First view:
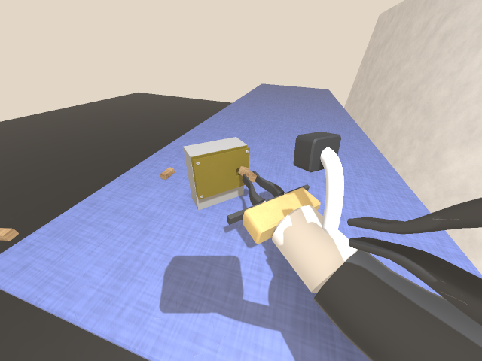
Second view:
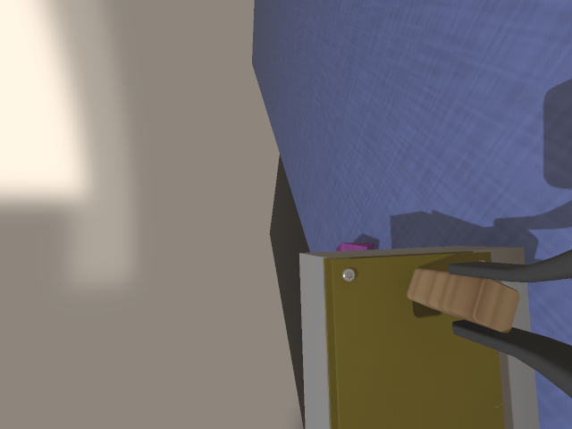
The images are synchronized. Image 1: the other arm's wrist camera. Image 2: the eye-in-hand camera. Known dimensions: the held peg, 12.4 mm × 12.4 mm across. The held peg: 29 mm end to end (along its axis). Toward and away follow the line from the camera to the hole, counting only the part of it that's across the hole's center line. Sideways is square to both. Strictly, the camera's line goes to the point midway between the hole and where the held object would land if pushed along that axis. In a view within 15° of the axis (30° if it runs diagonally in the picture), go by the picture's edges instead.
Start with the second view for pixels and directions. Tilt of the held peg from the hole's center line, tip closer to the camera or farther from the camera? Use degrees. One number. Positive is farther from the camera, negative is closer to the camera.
3
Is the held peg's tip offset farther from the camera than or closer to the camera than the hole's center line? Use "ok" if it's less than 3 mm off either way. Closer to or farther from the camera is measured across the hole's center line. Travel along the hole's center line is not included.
closer
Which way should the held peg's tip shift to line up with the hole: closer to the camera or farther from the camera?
farther
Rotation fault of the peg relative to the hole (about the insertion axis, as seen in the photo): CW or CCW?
CW
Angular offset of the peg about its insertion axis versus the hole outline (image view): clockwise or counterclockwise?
clockwise
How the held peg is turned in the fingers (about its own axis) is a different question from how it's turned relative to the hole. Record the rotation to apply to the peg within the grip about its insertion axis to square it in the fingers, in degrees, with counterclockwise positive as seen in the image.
+25°
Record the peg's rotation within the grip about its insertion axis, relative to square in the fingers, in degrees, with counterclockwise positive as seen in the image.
-25°
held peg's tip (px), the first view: (242, 170)
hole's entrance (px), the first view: (239, 171)
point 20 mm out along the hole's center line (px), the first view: (246, 178)
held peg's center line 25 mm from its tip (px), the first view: (251, 177)
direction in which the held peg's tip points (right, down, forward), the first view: [-0.51, -0.49, 0.70]
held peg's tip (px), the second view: (424, 287)
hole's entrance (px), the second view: (428, 297)
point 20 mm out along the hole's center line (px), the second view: (476, 311)
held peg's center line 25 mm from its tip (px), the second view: (483, 302)
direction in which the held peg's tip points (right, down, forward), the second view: [-0.16, 0.08, 0.98]
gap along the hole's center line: 1.0 mm
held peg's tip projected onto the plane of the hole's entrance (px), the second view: (422, 287)
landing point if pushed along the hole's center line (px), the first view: (242, 169)
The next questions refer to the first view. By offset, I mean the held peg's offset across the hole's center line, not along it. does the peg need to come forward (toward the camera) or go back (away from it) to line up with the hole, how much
forward, 0.6 mm
